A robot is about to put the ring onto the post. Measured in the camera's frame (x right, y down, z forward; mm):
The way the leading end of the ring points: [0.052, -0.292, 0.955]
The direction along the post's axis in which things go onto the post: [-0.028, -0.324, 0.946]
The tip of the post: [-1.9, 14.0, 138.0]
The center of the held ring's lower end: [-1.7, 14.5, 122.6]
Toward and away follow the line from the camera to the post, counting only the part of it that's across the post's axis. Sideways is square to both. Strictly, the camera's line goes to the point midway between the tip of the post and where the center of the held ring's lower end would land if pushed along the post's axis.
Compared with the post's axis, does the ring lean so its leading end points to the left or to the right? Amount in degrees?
right, 4.5°
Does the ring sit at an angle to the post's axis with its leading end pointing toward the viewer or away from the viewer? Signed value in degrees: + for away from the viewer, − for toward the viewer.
2.1
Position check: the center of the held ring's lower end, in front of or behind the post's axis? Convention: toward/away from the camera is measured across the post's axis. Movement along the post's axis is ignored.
in front
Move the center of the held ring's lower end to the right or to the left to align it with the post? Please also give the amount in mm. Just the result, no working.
0 mm
